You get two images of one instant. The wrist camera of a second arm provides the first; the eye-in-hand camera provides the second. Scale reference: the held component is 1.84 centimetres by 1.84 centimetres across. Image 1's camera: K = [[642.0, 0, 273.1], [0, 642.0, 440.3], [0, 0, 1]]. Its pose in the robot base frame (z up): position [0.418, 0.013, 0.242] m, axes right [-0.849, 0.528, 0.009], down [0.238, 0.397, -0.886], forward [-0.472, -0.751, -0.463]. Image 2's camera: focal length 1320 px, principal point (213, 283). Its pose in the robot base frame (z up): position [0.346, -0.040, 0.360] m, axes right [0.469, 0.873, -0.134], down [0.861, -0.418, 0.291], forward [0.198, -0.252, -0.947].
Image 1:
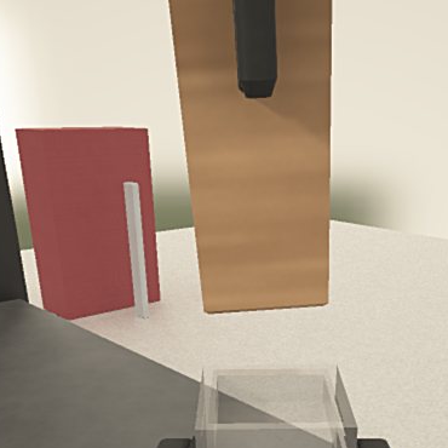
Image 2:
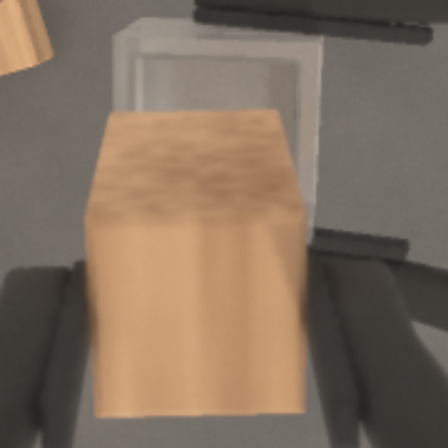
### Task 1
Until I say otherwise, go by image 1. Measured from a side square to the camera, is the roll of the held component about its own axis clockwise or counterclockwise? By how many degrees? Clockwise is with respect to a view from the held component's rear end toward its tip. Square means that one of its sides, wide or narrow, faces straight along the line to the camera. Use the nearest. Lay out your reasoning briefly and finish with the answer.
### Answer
Across its tip, its midline runs from (209, 291) to (315, 283)
Square to the camera, that would run from (209, 290) to (315, 284)
So it's rolled about 2° counterclockwise
So: counterclockwise, 2 deg
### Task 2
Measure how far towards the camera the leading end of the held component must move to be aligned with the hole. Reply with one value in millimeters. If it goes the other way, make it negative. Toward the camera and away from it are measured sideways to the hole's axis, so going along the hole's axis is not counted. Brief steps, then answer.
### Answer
Image 1: tip at (262, 287), hole at (273, 393)
Image 2: tip at (195, 189), hole at (213, 142)
Let g be the gap along the axis, d the offset away from image 1's camera, and s the offset to the right in image 1
s ≈ -1.8 mm
In image 1 it looks 16.8 mm out along the axis: 0.9 g + 0.43 d = 16.8
In image 2 it looks 0.7 mm across the axis (right is positive): -0.91 d - 0.41 s = 0.7
Solving: g = 18.6 mm, d = 0.0 mm
So: 0.0
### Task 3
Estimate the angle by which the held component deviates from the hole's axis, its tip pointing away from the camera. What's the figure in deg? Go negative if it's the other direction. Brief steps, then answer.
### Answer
Tip at (262, 287)
20 mm back along its center line: (255, 152)
If it were straight, that would be at (262, 149)
The difference has a component of 1.7 px towards the camera
At about 0.7 px/mm, that's 1.7 / 0.7 = 2.4 mm
Its rear end leans asin(2.4 / 20) = 7° that way, so its tip points away from the camera
So: +7
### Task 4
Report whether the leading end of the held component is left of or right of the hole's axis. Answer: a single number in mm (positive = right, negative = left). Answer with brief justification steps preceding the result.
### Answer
Tip at (262, 287), hole at (273, 393)
Gap along the axis ≈ 18.6 mm
Pushed straight in, it lands at (262, 393)
Its miss has a component of 10.5 px left
Scale that way ≈ 5.79 px/mm
Offset = 10.5 / 5.79 = 1.8 mm
So: -1.8
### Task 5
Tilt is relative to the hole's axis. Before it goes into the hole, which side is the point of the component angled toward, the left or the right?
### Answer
It's angled toward the right.
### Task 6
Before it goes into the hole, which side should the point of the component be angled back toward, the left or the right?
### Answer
It should be angled back toward the left.
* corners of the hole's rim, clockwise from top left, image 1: (217, 371), (324, 370), (338, 419), (213, 421)
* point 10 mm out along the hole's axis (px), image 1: (273, 338)
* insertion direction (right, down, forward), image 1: [-0.01, 0.87, 0.49]
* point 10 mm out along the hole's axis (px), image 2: (204, 158)
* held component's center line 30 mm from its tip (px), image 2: (197, 282)
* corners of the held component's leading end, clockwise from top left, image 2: (117, 117), (270, 114), (270, 259), (123, 262)
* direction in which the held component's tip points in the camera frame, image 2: [-0.02, -0.35, 0.94]
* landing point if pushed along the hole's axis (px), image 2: (212, 156)
